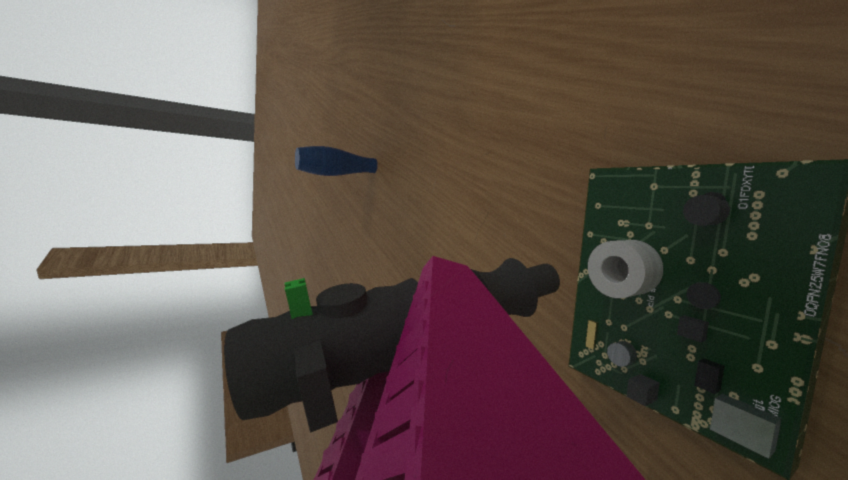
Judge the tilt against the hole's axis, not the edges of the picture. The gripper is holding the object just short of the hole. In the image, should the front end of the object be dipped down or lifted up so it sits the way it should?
down
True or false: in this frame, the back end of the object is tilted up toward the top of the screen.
False
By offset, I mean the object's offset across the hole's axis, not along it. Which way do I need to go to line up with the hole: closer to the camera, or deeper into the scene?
Deeper into the scene.
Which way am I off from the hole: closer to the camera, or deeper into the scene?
Closer to the camera.
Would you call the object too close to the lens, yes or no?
Yes
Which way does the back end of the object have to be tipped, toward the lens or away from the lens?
Toward the lens
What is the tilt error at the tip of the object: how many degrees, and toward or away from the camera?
13° toward the camera
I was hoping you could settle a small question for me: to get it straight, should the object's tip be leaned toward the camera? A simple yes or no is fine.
No
